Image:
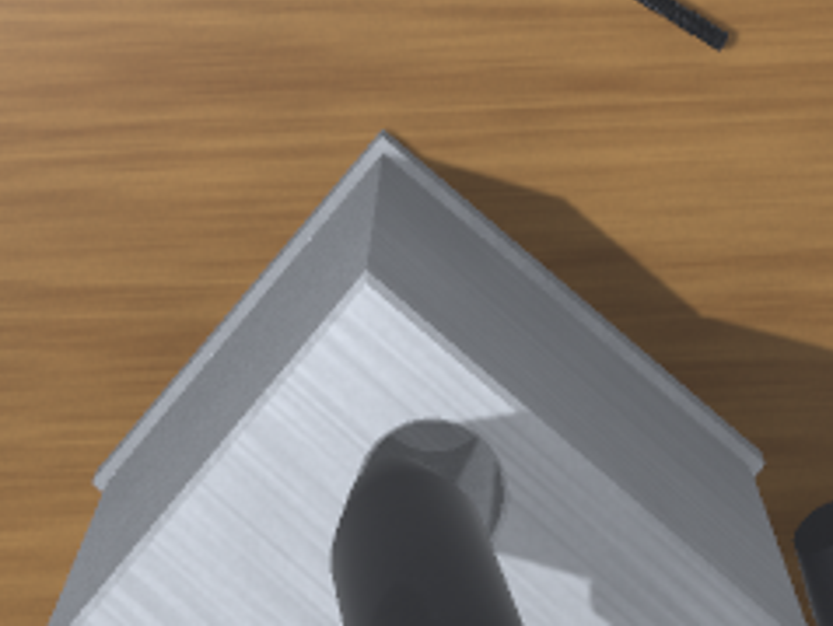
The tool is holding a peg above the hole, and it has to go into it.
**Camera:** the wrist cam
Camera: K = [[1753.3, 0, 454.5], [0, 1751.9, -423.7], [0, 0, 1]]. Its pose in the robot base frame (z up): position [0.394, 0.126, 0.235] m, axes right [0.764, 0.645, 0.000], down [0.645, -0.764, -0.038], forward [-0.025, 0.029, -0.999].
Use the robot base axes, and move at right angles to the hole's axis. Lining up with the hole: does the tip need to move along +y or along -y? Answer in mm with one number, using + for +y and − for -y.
-1.7
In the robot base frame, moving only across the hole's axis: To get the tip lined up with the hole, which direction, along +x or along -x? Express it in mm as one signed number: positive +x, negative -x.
5.9
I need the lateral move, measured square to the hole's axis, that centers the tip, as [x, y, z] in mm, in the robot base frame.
[5.9, -1.7, 0.0]
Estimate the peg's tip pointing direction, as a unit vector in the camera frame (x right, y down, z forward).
[-0.19, 0.02, 0.98]
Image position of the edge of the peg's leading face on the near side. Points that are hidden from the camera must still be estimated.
(397, 456)
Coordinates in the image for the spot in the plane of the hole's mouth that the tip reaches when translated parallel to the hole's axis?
(398, 446)
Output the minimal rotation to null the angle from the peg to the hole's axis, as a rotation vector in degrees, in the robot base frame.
[6, -9, 0]
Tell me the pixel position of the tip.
(394, 504)
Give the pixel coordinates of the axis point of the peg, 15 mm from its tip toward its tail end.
(420, 588)
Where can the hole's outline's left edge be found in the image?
(359, 493)
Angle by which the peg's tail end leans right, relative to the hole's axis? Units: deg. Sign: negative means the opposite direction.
11
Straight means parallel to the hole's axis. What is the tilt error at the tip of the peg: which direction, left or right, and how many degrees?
Left, 11°
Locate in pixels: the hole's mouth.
(431, 496)
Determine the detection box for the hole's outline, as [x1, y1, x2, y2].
[359, 423, 503, 570]
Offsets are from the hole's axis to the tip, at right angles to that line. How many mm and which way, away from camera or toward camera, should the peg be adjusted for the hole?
5.0 mm away from the camera.
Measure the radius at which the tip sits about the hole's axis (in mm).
6.2 mm
